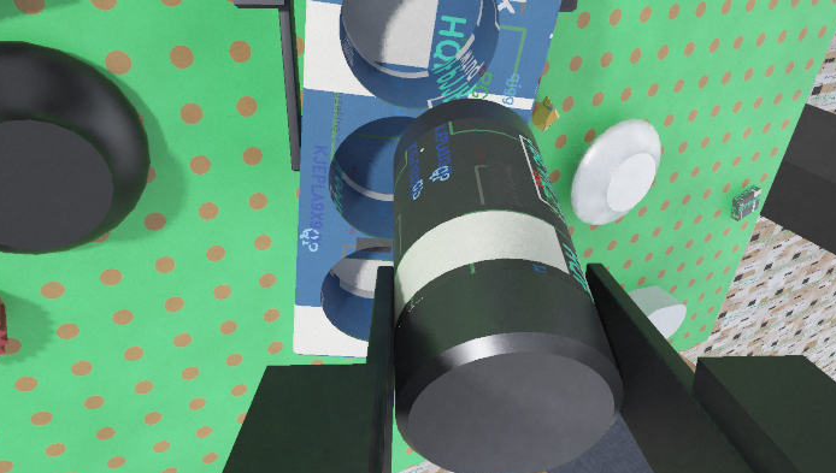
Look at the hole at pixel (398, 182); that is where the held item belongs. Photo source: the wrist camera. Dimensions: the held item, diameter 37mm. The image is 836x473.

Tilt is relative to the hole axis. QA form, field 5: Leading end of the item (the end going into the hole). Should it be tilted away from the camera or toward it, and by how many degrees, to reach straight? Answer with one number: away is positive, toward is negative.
3°

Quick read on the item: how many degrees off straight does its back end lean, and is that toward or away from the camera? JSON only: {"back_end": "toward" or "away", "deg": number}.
{"back_end": "away", "deg": 3}

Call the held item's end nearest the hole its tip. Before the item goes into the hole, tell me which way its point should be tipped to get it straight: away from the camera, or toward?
Away

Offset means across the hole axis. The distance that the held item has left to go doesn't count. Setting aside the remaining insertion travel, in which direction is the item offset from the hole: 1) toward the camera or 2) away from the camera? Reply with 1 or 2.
1

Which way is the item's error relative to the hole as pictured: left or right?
Right

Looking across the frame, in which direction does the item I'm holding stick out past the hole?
To the right.

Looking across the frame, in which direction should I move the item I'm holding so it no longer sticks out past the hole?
To the left.

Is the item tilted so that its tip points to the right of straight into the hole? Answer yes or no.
yes
